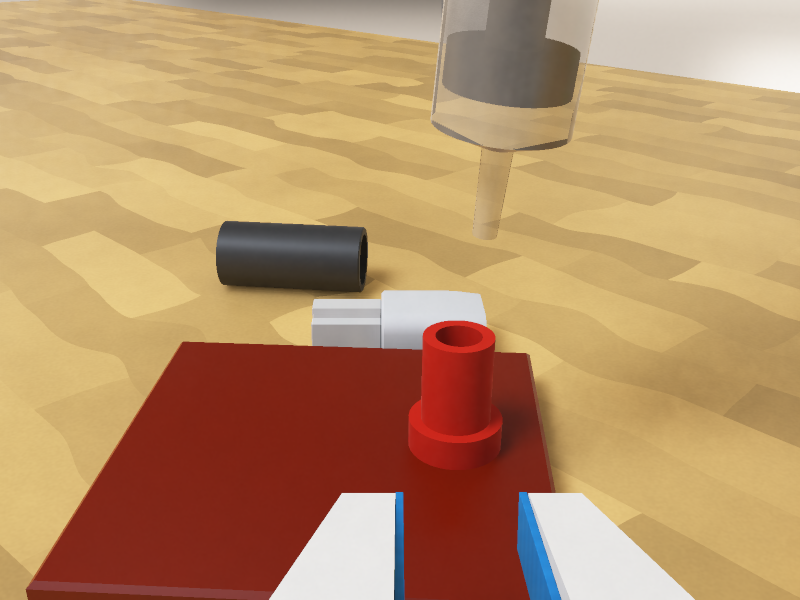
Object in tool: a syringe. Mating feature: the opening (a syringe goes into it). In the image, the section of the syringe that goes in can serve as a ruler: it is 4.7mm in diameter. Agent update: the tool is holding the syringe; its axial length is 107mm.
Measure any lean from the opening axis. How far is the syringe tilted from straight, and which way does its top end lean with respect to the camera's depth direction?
4 degrees, top end toward the camera
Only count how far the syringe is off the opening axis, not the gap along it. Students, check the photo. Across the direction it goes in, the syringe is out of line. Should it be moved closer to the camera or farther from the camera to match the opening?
Closer
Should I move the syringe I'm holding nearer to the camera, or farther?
I should move it nearer.
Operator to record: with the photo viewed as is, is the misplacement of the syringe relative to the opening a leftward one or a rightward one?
Rightward
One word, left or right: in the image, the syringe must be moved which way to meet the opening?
left
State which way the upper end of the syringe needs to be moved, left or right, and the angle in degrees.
Left, 5 degrees
